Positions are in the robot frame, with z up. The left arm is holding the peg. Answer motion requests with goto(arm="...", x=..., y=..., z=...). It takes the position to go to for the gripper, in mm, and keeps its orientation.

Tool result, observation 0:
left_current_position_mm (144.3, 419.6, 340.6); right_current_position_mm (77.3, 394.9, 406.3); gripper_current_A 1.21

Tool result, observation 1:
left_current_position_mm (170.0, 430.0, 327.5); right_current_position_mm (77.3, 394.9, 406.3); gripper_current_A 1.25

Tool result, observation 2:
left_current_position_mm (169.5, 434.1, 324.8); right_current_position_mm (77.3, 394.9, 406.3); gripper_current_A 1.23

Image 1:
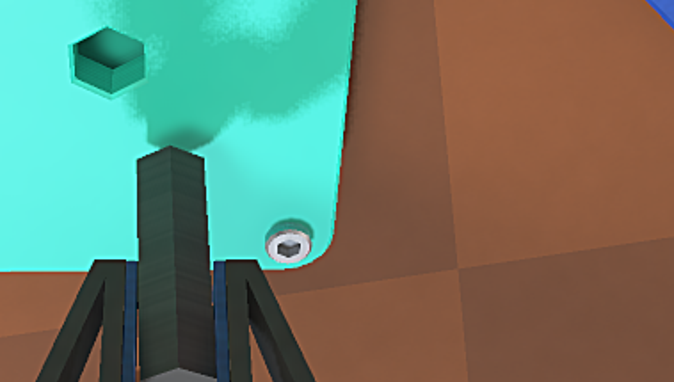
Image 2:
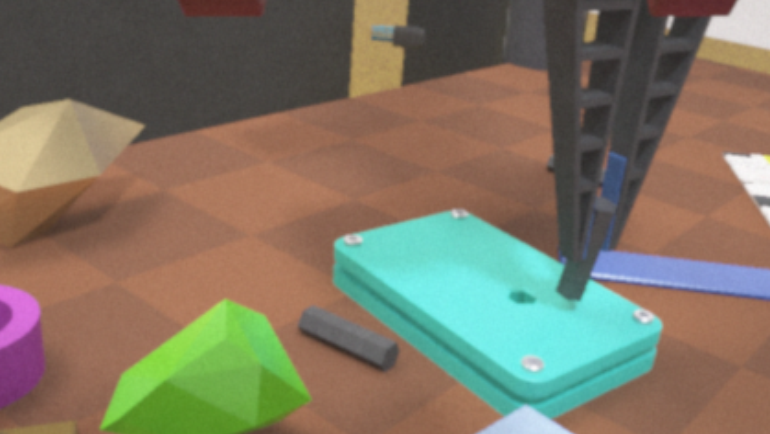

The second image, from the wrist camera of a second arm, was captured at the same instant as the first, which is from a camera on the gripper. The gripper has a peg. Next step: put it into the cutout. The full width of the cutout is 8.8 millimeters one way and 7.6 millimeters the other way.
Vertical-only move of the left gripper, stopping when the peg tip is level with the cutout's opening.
goto(arm="left", x=169.5, y=434.1, z=319.8)
